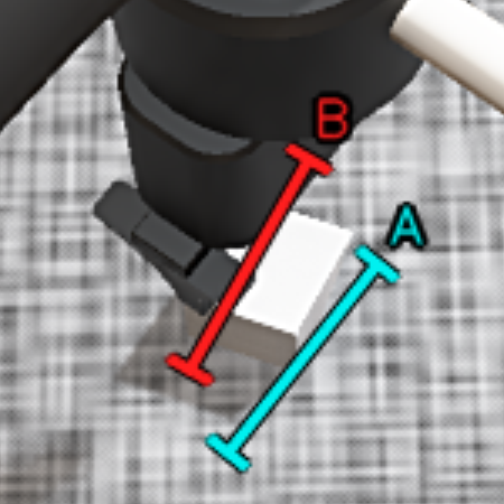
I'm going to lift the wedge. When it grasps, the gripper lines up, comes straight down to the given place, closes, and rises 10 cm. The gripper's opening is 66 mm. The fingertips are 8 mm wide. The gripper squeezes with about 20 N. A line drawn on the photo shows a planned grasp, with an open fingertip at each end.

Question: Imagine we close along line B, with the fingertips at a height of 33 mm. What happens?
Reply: The fingers miss it, and close on air.
